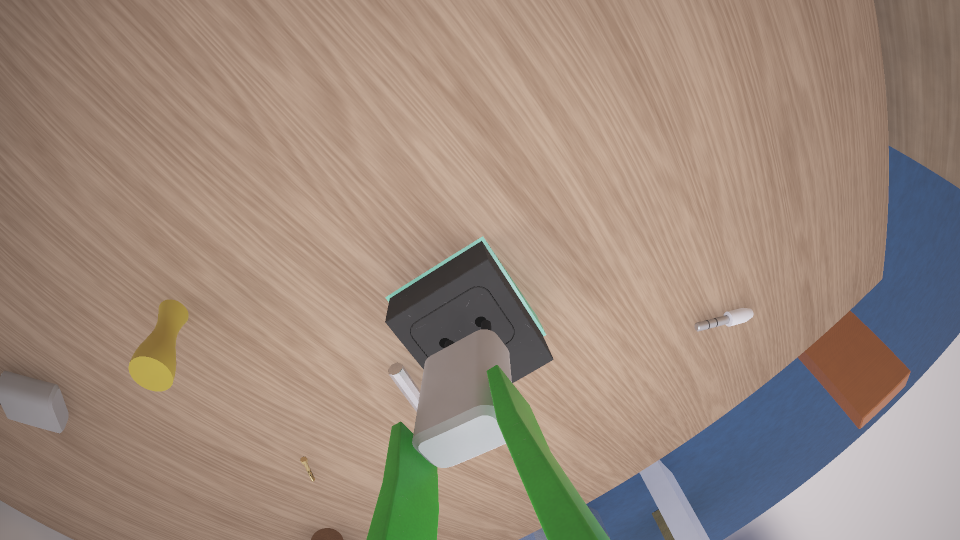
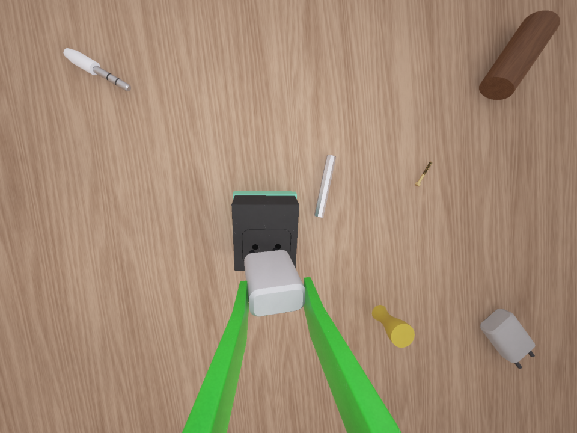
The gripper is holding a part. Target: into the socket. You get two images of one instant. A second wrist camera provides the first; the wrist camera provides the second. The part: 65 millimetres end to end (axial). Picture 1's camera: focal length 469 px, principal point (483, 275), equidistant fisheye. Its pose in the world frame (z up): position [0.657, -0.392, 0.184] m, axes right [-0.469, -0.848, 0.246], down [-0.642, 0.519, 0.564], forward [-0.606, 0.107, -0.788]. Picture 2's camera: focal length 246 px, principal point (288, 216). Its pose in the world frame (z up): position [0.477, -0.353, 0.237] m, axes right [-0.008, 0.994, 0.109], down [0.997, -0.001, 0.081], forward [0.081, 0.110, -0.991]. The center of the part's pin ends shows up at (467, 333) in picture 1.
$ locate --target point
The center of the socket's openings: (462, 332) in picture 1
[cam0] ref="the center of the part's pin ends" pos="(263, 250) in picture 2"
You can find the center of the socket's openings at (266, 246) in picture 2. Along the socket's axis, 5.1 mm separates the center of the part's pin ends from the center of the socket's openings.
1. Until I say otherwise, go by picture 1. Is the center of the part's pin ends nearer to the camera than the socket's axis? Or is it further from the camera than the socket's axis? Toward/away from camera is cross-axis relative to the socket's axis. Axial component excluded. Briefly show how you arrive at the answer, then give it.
Picture 1: tip at (467, 333), socket at (462, 332)
Picture 2: tip at (263, 250), socket at (266, 246)
Let g be the gap along the axis, d the offset away from picture 1's camera, and s the offset to the right in picture 1
s ≈ 2.1 mm
In picture 1 it looks 0.8 mm out along the axis: 0.47 g + 0.88 d - 0.01 s = 0.8
In picture 2 it looks 3.0 mm out along the axis: 0.47 g - 0.78 d - 0.41 s = 3.0
Solving: g = 5.2 mm, d = -1.8 mm
Answer: Nearer
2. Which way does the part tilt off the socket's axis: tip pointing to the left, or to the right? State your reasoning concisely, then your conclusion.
Tip at (467, 333)
50 mm back along its center line: (464, 411)
If it were straight, that would be at (478, 402)
The difference has a component of 15.4 px to the left
At about 2.91 px/mm, that's 15.4 / 2.91 = 5.3 mm
Its tail end leans asin(5.3 / 50) = 6° that way, so its tip points to the right
Answer: Right
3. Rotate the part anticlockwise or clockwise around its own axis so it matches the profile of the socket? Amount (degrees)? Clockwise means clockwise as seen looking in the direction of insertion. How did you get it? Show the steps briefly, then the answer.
Across its tip, its midline runs from (445, 345) to (490, 321)
Matched to the socket, that would run from (445, 344) to (490, 321)
So it's rolled about 2° anticlockwise
Answer: Clockwise, 2°
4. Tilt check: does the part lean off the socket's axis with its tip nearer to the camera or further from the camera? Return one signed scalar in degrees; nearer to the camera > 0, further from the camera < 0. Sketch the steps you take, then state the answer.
If it were straight, the part would be seen about 29° from end-on
It's seen about 33° from end-on
Its tail end leans 33 - 29 = 4° further from the camera, so its tip points nearer to the camera
Answer: 4
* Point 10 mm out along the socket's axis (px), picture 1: (464, 343)
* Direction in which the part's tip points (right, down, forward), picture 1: [-0.01, -0.44, 0.90]
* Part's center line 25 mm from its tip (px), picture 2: (268, 266)
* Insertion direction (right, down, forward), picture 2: [-0.10, -0.36, 0.93]
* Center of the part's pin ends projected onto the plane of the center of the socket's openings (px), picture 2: (263, 247)
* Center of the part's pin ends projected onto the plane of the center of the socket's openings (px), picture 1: (466, 328)
